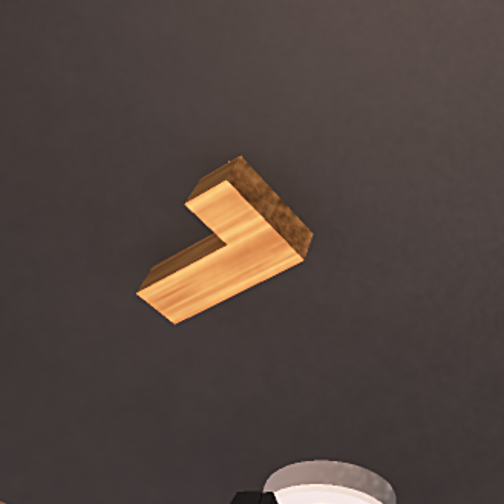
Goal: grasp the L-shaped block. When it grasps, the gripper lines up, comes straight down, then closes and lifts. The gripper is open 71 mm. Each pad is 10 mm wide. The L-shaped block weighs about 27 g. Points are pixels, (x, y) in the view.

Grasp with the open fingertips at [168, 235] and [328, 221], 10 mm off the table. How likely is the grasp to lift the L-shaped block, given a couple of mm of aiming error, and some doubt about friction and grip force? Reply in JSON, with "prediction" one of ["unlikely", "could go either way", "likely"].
{"prediction": "likely"}
